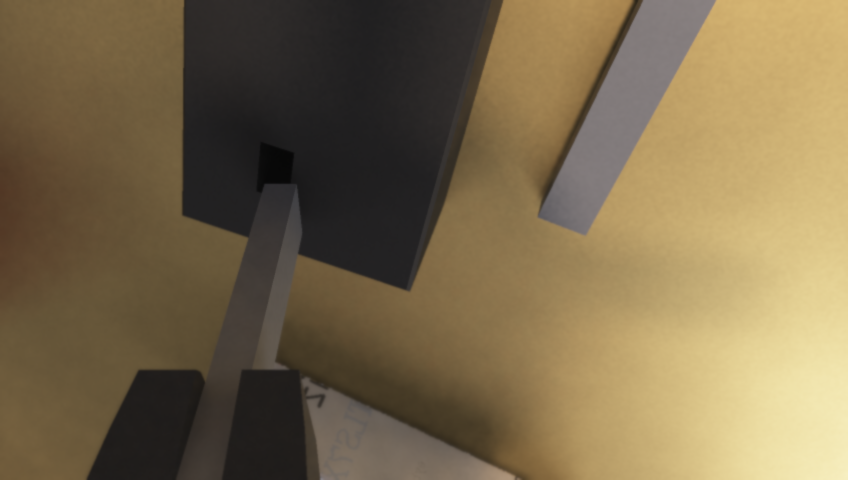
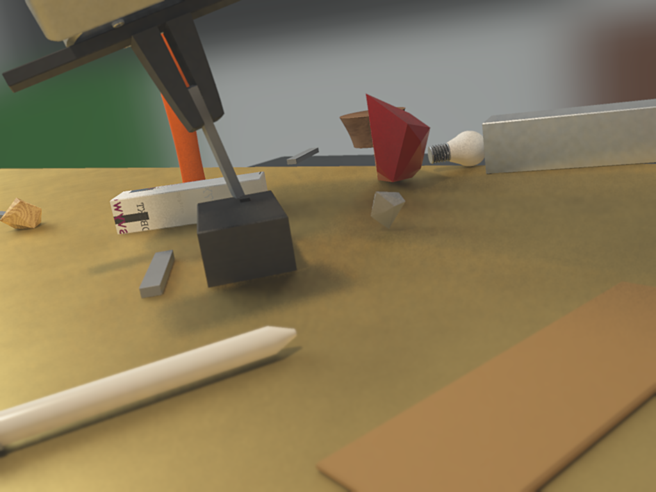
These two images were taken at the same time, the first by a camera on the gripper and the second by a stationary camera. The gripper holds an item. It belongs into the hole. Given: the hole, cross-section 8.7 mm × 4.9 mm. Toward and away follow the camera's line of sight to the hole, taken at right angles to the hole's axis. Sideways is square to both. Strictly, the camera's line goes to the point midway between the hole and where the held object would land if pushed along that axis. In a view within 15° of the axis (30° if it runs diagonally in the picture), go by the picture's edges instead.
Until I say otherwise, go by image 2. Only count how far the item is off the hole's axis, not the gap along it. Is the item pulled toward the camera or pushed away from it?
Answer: pushed

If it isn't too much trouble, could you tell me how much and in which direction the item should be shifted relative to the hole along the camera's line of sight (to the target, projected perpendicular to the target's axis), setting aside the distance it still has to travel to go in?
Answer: 4 mm toward the camera

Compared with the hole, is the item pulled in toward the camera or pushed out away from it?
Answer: Pushed out

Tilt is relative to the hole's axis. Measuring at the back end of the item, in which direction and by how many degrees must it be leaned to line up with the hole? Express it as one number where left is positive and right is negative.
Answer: -12.9°

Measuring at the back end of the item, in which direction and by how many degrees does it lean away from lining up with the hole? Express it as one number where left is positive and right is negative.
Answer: +12.9°

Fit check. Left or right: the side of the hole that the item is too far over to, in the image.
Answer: Left

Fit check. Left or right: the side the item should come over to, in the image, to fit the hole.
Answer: Right

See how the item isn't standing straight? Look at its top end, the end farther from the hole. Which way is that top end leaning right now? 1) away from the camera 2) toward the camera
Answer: 2

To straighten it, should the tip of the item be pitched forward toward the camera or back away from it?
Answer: The tip should be pitched forward toward the camera.

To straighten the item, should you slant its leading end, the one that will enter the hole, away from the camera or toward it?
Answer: toward
